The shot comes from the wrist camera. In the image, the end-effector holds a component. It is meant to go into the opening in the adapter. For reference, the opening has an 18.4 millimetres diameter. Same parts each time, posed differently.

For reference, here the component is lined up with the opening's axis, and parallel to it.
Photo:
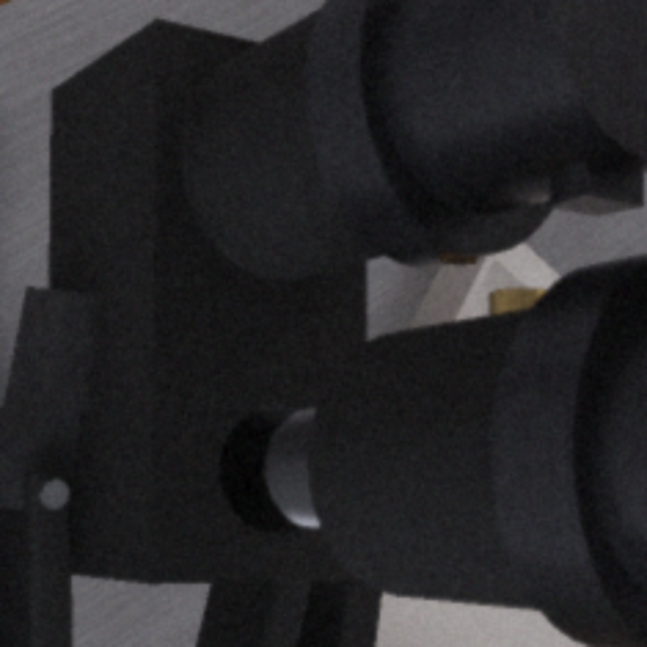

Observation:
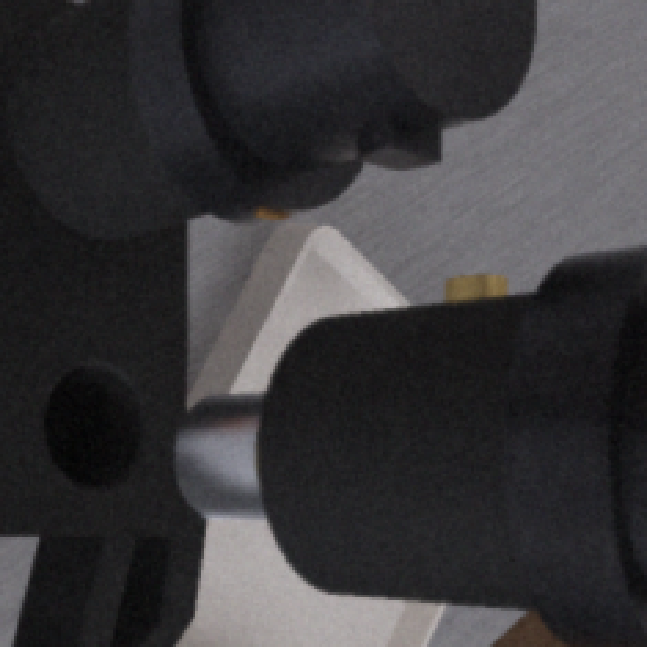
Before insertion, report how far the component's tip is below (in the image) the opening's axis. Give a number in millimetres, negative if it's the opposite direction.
5.7
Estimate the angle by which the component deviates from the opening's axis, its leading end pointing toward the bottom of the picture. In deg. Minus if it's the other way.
-1.6
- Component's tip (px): (214, 457)
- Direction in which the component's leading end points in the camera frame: [-0.69, 0.00, 0.72]

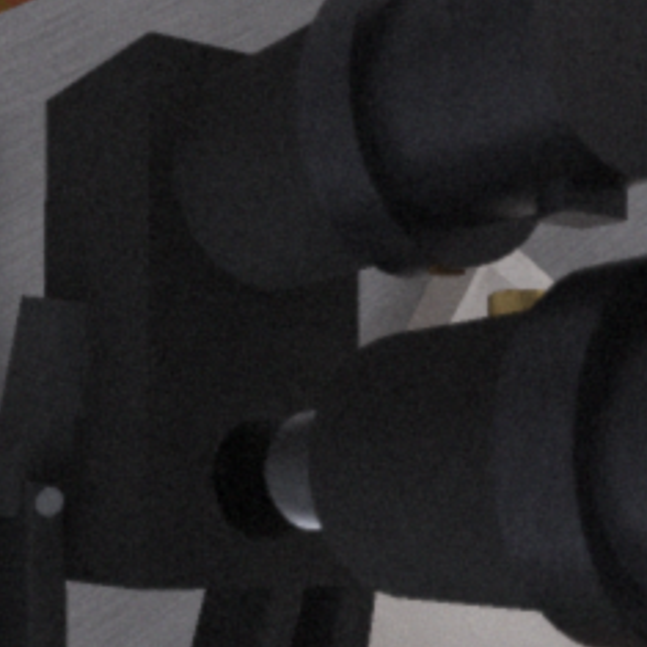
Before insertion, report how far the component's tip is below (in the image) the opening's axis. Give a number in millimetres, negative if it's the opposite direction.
-0.8
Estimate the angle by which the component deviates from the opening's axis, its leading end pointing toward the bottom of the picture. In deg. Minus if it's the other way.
0.2
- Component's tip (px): (311, 470)
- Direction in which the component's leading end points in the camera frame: [-0.47, 0.02, 0.88]

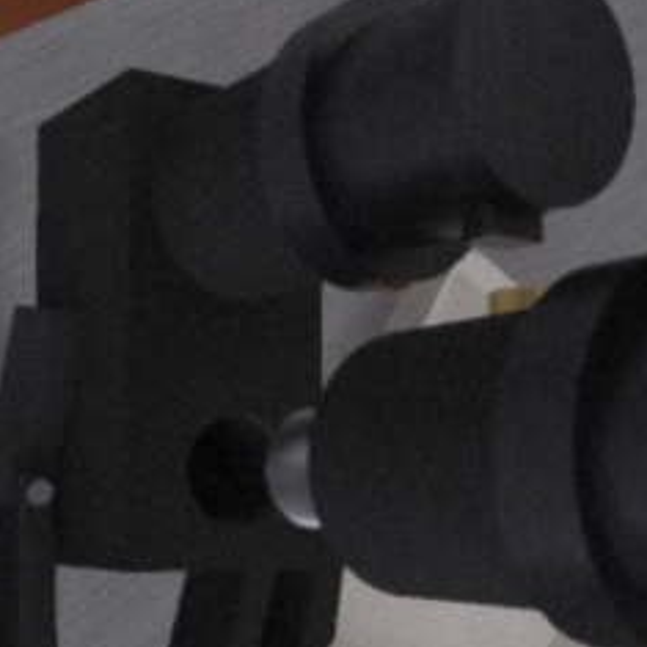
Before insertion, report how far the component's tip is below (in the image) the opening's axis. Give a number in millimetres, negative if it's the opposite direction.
0.1
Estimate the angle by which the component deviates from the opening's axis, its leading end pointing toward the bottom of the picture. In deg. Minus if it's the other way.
0.0
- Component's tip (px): (311, 468)
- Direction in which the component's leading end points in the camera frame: [-0.48, 0.02, 0.88]

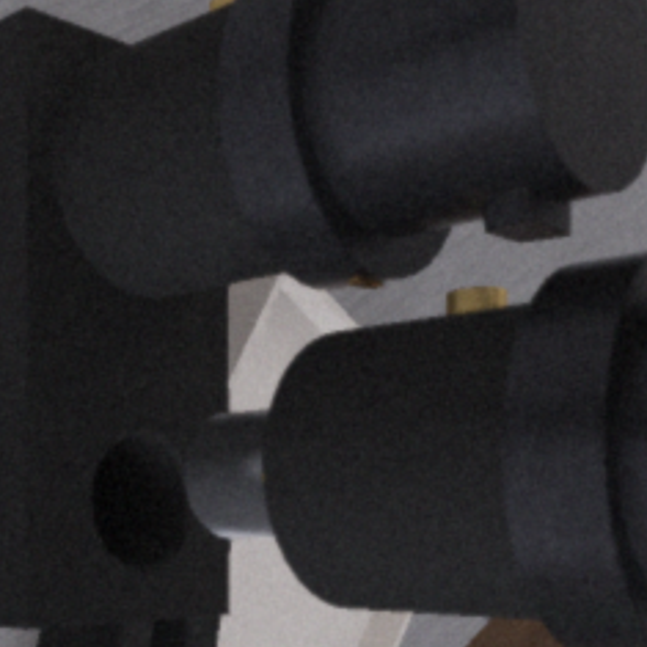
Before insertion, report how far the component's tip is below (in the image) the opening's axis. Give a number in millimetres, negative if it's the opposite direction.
-3.1
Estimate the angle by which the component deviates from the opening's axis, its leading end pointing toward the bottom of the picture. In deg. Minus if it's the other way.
0.0
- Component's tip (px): (225, 475)
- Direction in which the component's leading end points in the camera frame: [-0.67, 0.03, 0.74]

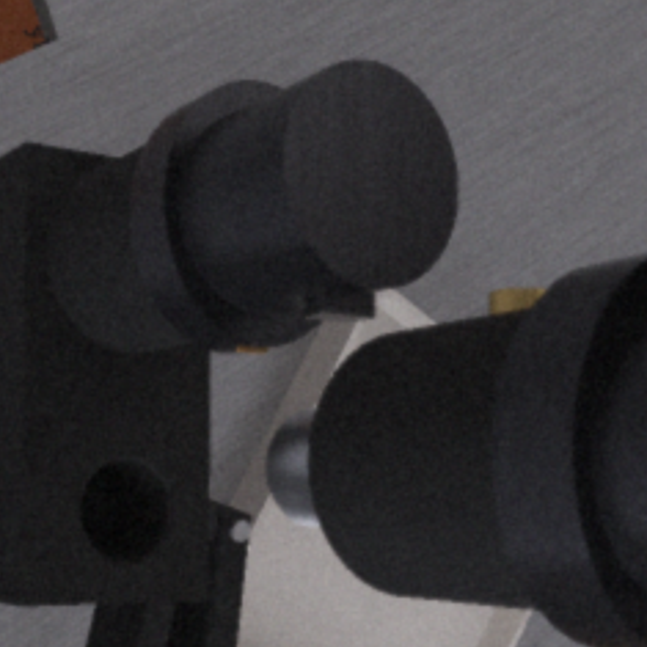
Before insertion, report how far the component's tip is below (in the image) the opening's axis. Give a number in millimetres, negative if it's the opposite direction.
-6.3
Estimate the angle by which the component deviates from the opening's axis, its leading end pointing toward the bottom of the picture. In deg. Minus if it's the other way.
-0.1
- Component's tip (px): (311, 468)
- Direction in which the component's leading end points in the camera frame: [-0.48, 0.02, 0.88]

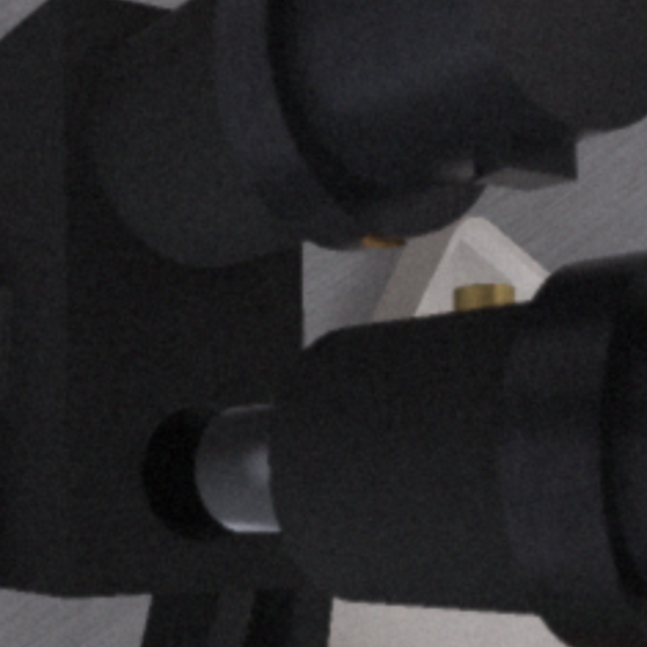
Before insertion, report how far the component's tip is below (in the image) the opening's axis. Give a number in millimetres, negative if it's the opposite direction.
-0.2
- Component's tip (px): (237, 468)
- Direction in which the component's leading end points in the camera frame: [-0.64, 0.02, 0.76]

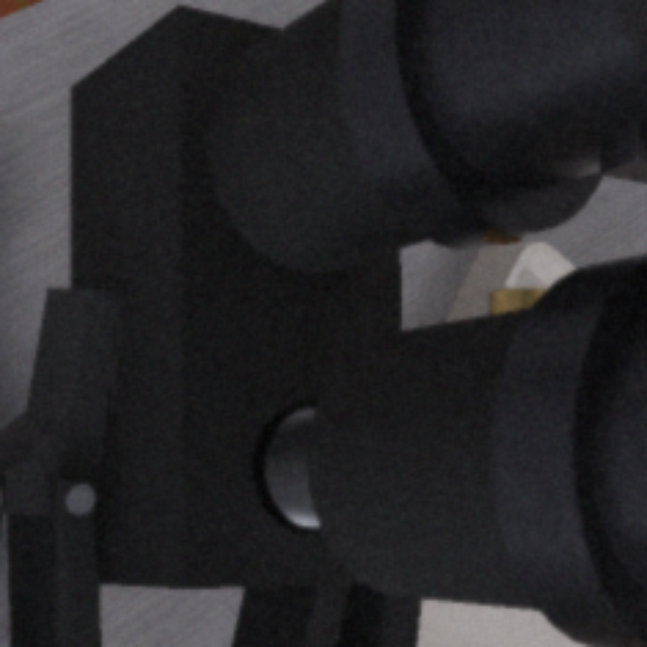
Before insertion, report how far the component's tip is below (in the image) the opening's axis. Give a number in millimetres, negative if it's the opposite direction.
-0.1
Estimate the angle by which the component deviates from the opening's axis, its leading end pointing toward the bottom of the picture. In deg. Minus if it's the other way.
-2.0
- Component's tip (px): (311, 468)
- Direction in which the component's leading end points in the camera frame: [-0.48, 0.02, 0.88]
